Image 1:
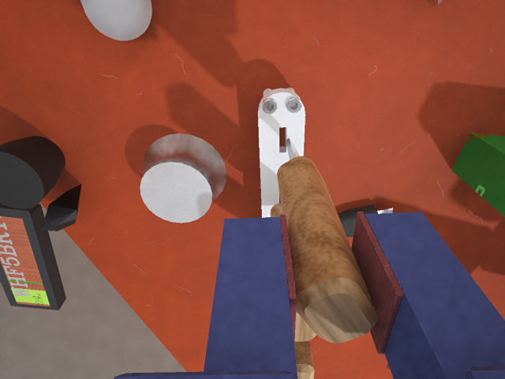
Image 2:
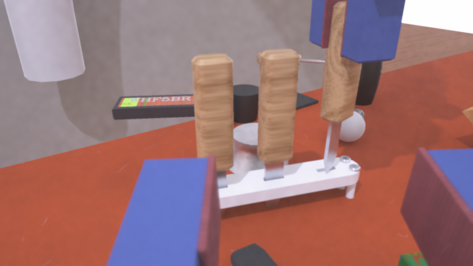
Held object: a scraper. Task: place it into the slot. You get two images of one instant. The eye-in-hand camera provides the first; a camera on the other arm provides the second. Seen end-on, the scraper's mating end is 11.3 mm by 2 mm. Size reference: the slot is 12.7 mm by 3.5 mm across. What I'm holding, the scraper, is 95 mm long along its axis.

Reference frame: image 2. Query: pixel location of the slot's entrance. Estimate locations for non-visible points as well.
(326, 169)

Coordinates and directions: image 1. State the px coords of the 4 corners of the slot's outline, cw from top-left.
(279, 127), (286, 127), (286, 152), (279, 152)

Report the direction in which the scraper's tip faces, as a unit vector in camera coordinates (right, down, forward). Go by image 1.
[0.01, -0.52, 0.85]

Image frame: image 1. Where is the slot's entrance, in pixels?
(282, 140)

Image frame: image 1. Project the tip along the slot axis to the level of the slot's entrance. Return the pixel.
(291, 141)

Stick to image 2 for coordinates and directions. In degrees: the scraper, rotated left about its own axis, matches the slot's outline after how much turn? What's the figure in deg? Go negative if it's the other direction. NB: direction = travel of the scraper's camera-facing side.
30

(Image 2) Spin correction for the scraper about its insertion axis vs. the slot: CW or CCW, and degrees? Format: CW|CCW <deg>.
CW 30

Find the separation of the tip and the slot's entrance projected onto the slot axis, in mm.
2.3

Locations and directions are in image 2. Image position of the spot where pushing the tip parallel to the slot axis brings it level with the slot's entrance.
(328, 172)

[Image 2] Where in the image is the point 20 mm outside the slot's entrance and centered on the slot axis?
(329, 140)

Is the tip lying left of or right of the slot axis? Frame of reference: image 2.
right

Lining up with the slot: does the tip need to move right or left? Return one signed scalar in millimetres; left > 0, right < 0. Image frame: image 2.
1.4

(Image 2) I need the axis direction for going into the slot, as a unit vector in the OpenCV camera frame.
[0.00, 0.90, 0.44]

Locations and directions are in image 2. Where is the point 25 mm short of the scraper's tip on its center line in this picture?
(334, 132)

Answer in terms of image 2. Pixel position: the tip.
(328, 169)

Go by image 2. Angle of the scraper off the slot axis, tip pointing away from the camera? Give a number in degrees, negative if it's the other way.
-1

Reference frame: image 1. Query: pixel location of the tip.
(291, 143)

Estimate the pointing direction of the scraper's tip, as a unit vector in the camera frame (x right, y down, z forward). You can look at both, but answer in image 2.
[-0.01, 0.90, 0.44]

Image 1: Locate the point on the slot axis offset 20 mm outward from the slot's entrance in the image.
(286, 158)

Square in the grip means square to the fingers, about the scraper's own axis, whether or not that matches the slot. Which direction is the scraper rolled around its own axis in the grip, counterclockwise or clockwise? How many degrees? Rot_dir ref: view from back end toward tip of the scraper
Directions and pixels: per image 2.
30° counterclockwise

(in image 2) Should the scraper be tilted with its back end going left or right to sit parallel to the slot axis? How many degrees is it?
1° left

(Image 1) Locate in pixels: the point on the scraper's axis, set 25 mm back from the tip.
(298, 167)

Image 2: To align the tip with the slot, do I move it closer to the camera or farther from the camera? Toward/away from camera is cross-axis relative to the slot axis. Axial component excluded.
farther

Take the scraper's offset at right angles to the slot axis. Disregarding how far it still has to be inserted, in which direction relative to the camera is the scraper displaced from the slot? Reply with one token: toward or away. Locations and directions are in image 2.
toward

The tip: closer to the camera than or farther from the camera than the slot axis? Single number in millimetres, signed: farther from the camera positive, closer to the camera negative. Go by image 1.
1.8

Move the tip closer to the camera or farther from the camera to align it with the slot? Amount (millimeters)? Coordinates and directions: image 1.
1.8 mm closer
